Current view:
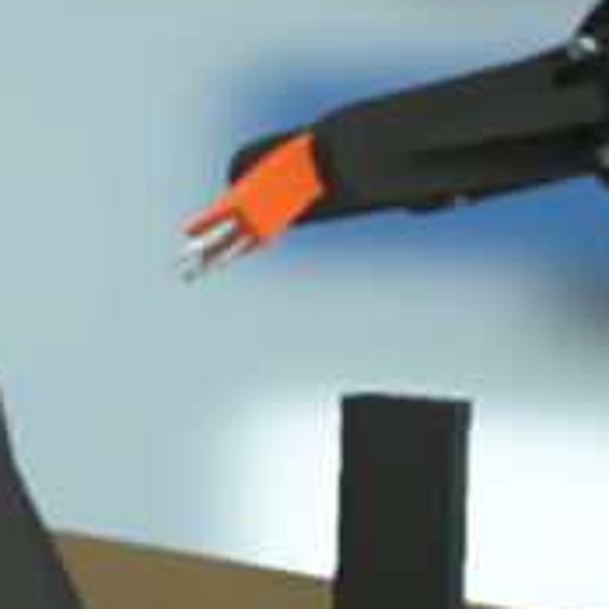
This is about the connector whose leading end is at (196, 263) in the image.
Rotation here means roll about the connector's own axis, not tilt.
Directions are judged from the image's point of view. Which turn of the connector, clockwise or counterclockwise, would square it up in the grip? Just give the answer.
Clockwise
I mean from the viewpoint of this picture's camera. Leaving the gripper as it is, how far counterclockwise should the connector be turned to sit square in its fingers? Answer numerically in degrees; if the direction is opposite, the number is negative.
-7
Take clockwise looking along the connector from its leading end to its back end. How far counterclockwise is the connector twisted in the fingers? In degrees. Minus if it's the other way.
7
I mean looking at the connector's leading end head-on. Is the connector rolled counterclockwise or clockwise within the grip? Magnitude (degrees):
Counterclockwise, 7°
